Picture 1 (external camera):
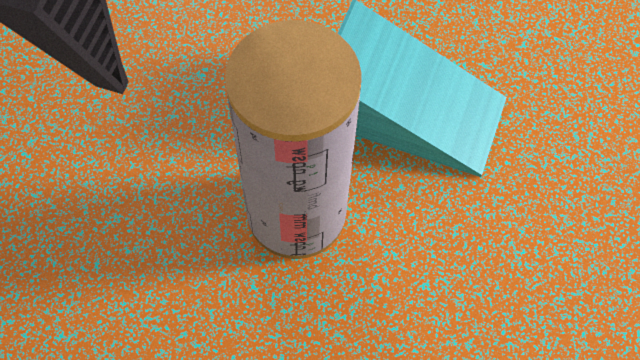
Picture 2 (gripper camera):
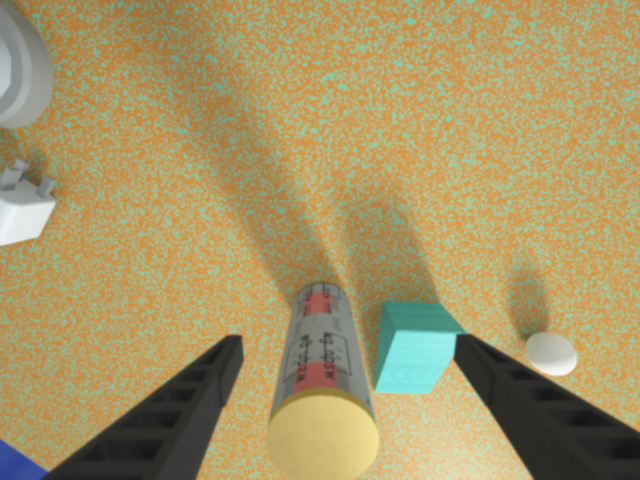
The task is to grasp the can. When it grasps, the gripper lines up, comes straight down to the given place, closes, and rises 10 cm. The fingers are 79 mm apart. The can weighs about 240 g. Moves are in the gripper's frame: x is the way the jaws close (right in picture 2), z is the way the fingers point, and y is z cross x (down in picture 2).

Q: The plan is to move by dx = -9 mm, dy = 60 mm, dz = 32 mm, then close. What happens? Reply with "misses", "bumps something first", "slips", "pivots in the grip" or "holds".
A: holds
